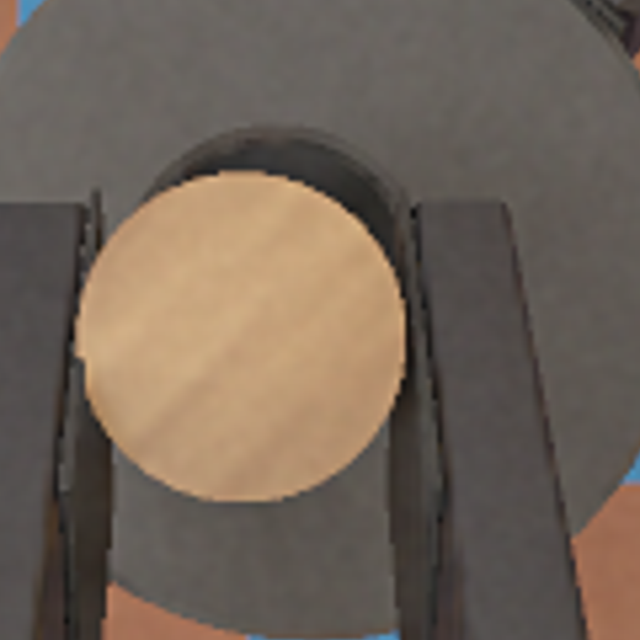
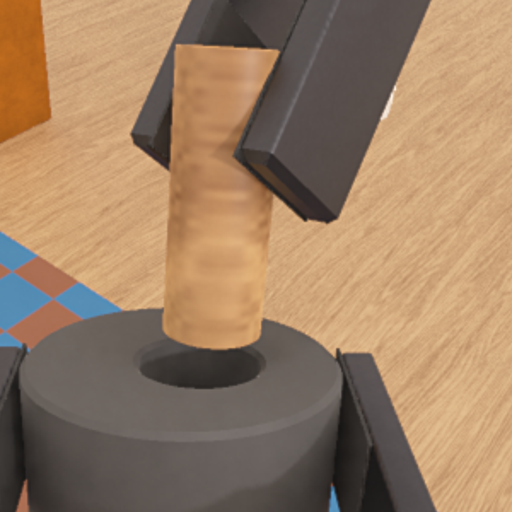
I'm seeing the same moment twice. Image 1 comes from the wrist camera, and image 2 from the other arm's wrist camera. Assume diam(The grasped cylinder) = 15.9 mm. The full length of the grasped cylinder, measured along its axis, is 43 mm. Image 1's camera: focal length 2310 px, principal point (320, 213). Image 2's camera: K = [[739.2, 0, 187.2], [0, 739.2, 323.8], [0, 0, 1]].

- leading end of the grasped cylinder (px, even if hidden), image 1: (269, 313)
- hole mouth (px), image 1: (276, 282)
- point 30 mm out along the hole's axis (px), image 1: (282, 283)
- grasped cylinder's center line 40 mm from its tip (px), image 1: (244, 335)
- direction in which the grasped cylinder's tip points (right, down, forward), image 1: [0.01, 0.02, 1.00]
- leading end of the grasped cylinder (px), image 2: (211, 329)
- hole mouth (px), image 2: (199, 360)
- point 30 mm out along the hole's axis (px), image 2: (204, 175)
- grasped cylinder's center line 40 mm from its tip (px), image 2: (230, 70)
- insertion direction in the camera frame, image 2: [-0.02, 0.94, 0.35]
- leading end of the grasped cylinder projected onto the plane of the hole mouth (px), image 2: (210, 357)
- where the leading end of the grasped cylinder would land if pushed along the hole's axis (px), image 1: (268, 312)
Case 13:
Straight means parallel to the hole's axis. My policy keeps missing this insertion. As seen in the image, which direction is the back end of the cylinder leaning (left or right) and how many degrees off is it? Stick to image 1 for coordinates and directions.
Left, 2 degrees
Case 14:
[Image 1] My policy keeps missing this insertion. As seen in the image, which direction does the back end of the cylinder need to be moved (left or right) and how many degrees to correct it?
Right, 2 degrees
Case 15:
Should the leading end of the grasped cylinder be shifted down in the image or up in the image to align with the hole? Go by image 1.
up
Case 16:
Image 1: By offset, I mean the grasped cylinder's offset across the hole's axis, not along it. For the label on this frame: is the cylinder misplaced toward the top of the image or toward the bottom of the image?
Bottom
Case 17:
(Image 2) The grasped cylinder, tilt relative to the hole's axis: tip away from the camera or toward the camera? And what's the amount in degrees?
away, 1°
